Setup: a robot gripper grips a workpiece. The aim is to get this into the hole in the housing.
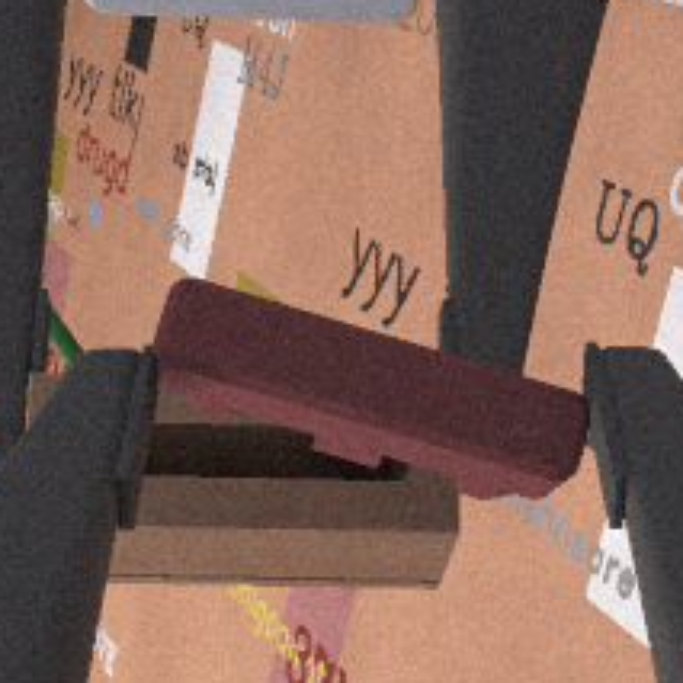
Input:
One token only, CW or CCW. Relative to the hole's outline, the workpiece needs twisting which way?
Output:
CCW
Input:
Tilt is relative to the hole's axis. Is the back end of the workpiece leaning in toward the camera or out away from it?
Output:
toward
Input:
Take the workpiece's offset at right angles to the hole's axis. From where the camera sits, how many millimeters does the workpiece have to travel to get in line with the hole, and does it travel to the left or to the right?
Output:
11.0 mm, to the left
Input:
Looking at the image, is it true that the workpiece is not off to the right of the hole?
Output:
No
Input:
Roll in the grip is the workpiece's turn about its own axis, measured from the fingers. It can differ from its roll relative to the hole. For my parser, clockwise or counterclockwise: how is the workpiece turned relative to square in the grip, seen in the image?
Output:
clockwise
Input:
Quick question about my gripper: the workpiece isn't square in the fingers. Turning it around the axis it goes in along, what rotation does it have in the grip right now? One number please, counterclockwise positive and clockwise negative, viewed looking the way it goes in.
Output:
-16.4°
